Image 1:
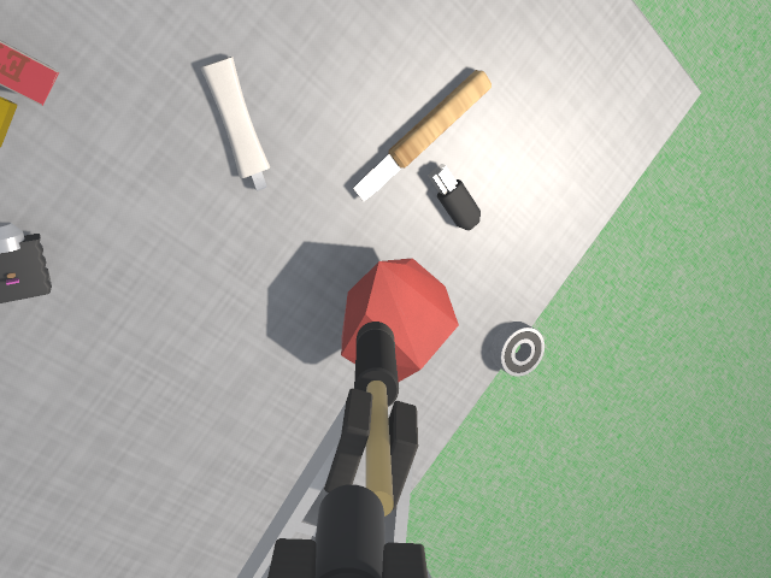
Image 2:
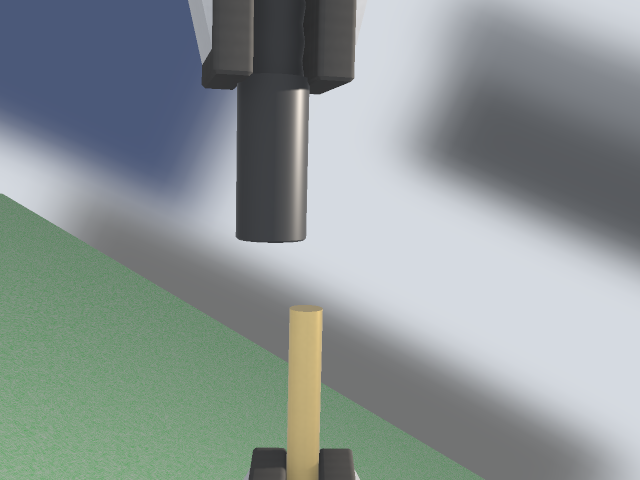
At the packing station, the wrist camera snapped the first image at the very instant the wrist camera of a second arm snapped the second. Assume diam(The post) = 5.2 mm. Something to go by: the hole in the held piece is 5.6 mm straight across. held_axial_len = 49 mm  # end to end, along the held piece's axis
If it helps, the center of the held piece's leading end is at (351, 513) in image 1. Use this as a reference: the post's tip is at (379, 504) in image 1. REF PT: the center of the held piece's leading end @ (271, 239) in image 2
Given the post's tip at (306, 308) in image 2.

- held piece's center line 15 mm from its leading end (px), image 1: (349, 563)
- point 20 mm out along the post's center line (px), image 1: (380, 566)
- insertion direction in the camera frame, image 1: [-0.01, -0.22, 0.97]
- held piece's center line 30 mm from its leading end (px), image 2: (274, 43)
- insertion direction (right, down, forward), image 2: [-0.02, 0.99, 0.11]
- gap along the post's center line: 10.5 mm
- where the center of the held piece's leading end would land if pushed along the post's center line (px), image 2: (270, 304)
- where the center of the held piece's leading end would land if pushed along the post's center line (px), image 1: (352, 485)

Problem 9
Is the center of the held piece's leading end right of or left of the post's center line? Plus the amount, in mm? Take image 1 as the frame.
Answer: left, 4.9 mm

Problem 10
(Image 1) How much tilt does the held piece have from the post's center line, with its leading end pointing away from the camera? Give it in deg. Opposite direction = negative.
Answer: 0

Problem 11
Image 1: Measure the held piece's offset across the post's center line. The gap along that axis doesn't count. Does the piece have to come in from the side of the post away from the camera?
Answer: No

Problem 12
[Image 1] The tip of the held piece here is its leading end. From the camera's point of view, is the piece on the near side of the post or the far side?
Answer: The near side.

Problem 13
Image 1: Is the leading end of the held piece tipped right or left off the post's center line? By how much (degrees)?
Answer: 0°
